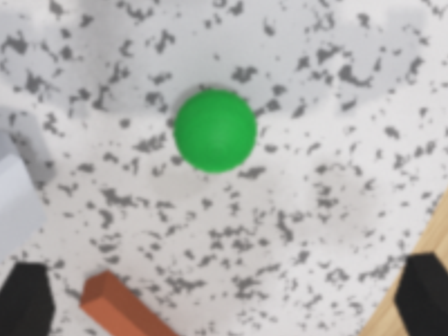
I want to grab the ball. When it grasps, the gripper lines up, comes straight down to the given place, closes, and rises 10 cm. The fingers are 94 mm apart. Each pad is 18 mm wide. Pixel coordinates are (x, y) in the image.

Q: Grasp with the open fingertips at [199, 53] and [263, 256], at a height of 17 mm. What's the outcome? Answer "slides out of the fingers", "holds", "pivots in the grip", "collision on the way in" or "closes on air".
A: holds
